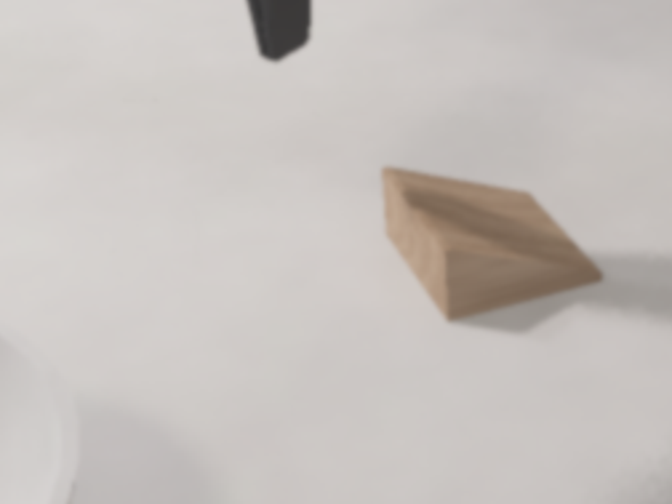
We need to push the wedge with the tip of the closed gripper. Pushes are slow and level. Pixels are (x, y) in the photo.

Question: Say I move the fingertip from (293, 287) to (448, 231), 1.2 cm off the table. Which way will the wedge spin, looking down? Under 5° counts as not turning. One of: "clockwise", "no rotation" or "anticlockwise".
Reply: no rotation
